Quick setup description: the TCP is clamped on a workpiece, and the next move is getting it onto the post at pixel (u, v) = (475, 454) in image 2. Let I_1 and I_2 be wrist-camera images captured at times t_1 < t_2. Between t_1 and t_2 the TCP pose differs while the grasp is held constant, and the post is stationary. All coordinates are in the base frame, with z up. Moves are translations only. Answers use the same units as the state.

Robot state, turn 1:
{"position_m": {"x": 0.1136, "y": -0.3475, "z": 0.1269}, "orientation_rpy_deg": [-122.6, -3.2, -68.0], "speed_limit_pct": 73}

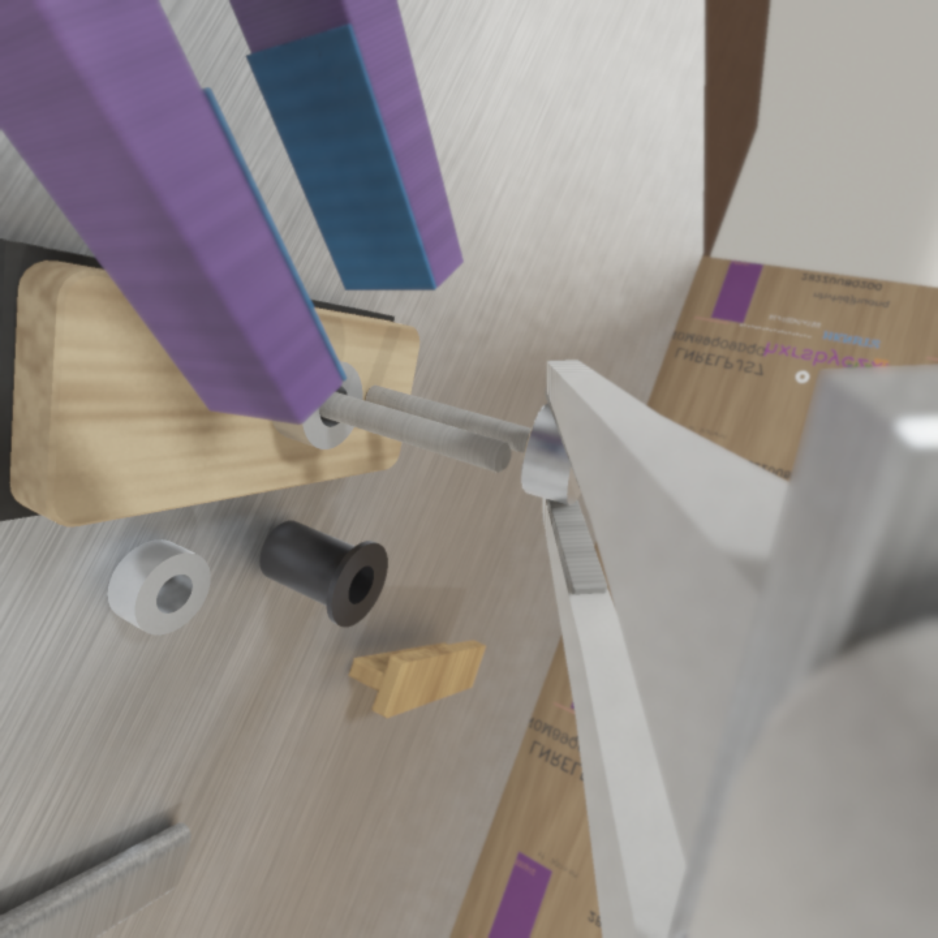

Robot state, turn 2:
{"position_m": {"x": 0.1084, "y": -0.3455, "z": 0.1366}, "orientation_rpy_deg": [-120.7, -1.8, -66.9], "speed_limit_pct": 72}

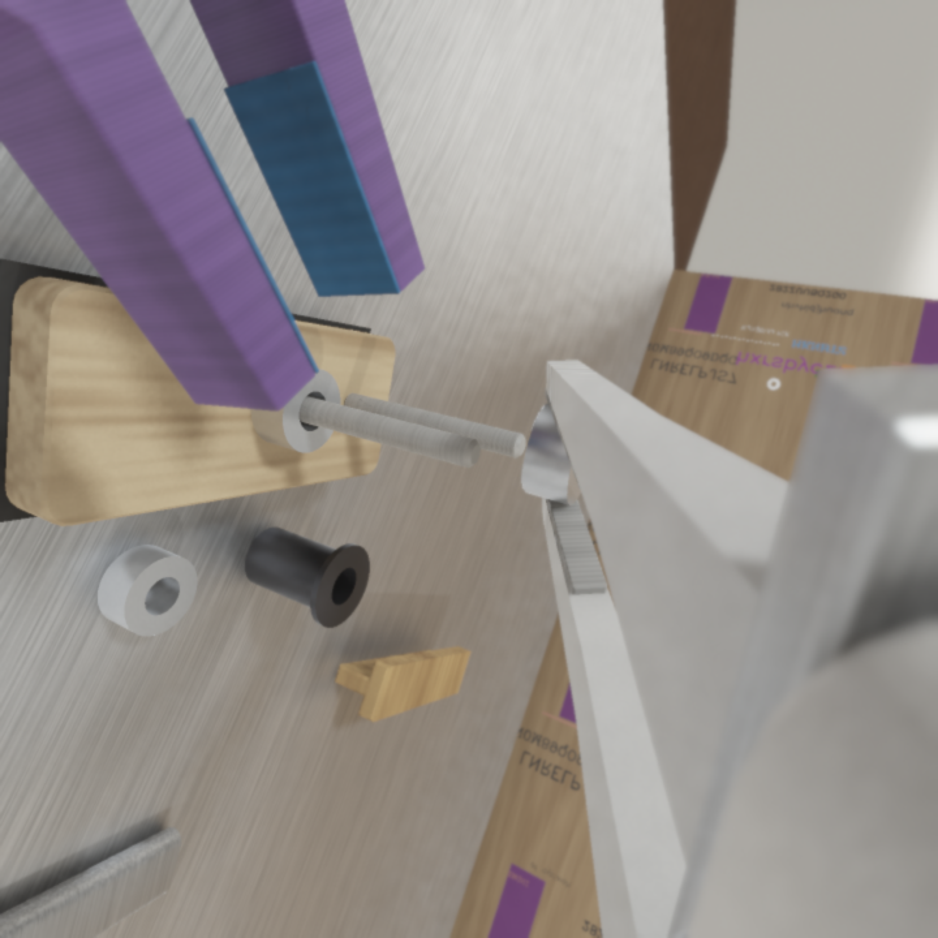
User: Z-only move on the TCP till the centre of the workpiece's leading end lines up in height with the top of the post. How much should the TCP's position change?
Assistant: {"x": 0.0000, "y": 0.0000, "z": -0.0104}
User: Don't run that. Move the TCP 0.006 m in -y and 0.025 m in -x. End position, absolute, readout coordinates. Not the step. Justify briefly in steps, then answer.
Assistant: Now at {"x": 0.1084, "y": -0.3455, "z": 0.1366}
Move by {"x": -0.0250, "y": -0.0060, "z": 0.0000}
x: 0.1084 - 0.0250 = 0.0834
y: -0.3455 - 0.0060 = -0.3515
z: 0.1366 + 0.0000 = 0.1366
Final answer: {"x": 0.0834, "y": -0.3515, "z": 0.1366}
